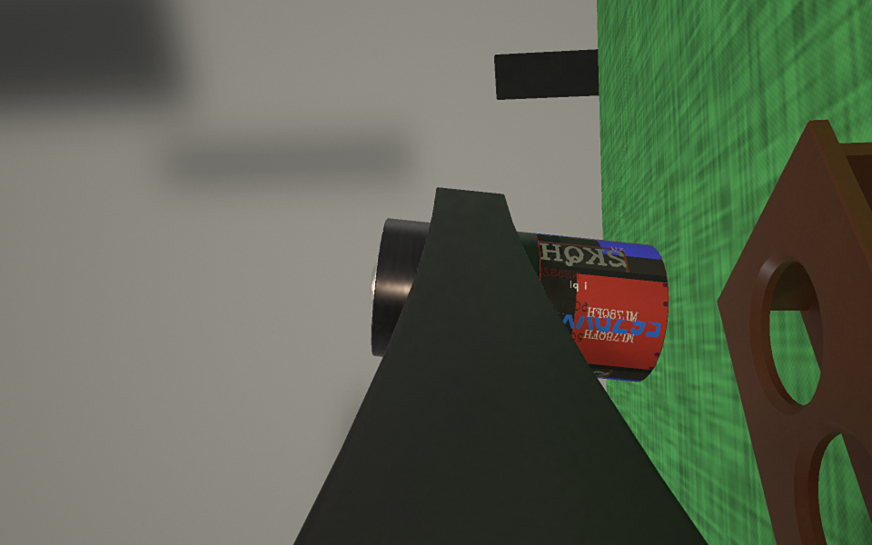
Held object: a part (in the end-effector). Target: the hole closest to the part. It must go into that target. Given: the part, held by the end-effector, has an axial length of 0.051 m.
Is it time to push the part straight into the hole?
No. Tilt the part's rear end 5 degrees down in the image and 8 degrees away from the camera, pivoting on its tip. Shift the part 3.6 mm down in the image. Then push it straight in.
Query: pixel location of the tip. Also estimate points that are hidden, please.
[641, 312]
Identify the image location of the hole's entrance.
[781, 332]
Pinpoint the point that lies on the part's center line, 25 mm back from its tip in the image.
[511, 299]
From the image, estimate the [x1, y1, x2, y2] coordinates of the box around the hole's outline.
[752, 261, 818, 405]
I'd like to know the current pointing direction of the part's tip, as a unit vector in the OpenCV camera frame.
[0.99, 0.10, 0.01]
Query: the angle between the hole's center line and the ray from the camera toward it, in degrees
67
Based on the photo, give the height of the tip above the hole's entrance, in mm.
24.8
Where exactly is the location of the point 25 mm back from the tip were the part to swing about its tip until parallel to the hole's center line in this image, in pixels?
[509, 312]
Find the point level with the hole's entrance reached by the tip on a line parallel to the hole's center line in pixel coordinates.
[780, 313]
